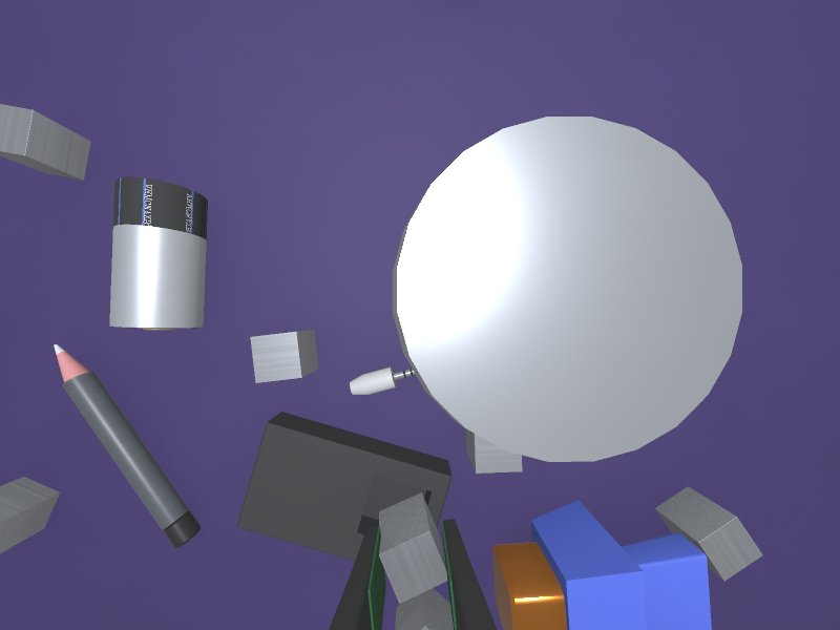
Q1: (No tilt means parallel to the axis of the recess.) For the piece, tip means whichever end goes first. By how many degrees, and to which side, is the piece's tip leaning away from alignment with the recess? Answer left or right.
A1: 5 degrees, left

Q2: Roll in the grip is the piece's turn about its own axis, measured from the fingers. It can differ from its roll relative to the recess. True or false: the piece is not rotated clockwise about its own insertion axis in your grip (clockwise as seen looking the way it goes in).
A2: True

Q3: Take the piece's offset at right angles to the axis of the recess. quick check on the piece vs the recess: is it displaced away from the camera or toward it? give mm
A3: away from the camera, 1.3 mm

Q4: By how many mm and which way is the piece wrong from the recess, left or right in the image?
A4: 6.8 mm right
